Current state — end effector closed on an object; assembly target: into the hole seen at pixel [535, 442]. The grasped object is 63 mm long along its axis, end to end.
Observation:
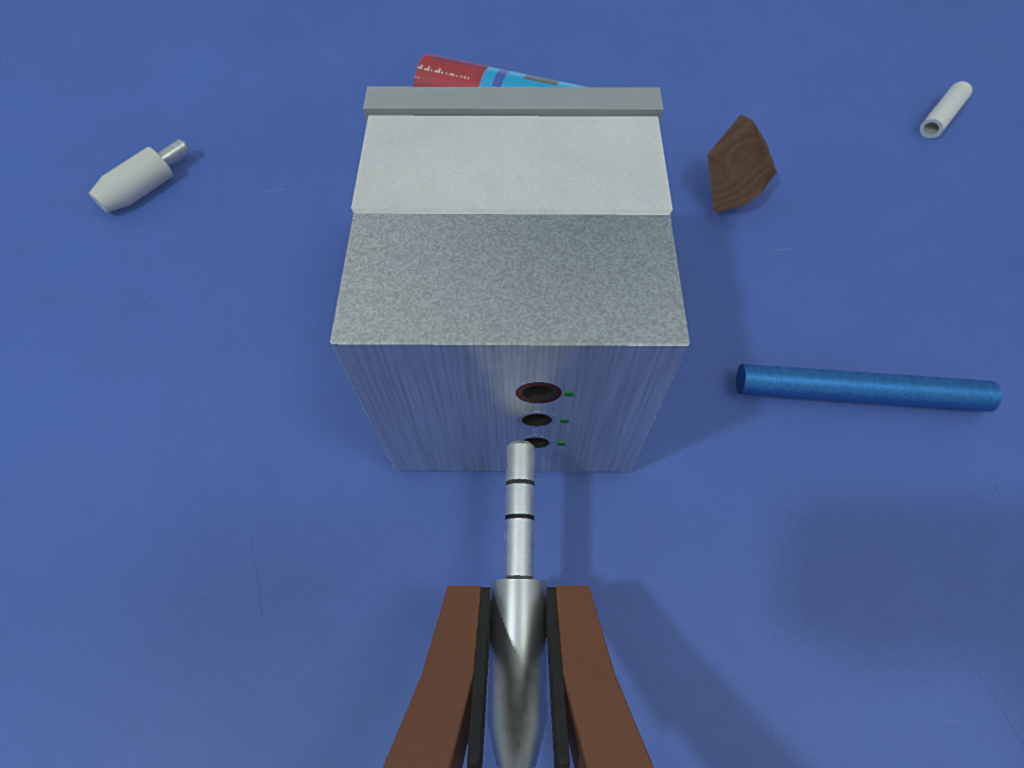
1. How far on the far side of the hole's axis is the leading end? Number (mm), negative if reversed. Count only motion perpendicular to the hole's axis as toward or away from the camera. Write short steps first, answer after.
Leading end at (520, 443), hole at (535, 442)
Gap along the axis ≈ 3.7 mm
Pushed straight in, it lands at (520, 428)
Its miss has a component of 14.1 px closer to the camera
Scale that way ≈ 1.69 px/mm
Offset = 14.1 / 1.69 = 8.3 mm
Answer: -8.3
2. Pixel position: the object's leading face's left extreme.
(511, 443)
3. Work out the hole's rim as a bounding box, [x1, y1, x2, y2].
[521, 437, 549, 448]
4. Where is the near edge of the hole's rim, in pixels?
(535, 437)
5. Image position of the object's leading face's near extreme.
(520, 440)
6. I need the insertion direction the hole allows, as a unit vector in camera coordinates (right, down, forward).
[0.01, -0.87, 0.48]
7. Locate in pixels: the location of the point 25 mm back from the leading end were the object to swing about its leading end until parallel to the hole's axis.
(520, 554)
